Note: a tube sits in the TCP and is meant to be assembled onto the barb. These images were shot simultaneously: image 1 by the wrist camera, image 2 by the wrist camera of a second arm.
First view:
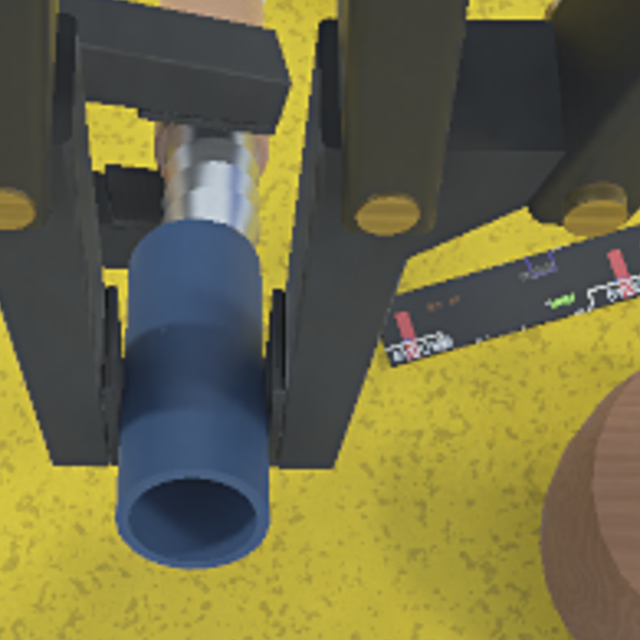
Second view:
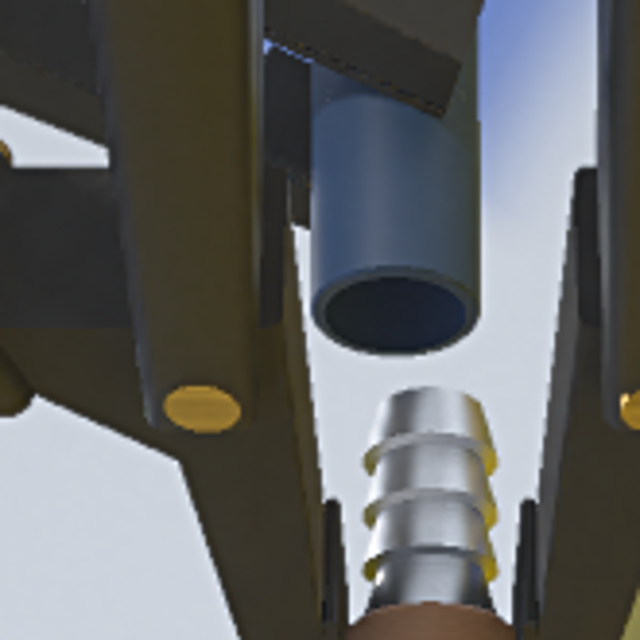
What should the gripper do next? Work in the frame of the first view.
Move the tube 2.0 mm to the right and 3.7 mm further from the camera. Then slide it straight on.
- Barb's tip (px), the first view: (211, 254)
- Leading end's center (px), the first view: (195, 271)
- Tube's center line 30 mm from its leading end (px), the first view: (193, 462)
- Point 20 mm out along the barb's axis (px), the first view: (212, 369)
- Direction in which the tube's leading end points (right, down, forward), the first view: [0.00, -0.79, 0.61]
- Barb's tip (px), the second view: (430, 412)
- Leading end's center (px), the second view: (395, 316)
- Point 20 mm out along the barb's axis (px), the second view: (430, 206)
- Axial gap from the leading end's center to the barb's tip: 7.7 mm
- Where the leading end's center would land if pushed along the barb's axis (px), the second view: (395, 397)
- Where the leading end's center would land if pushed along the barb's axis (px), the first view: (195, 229)
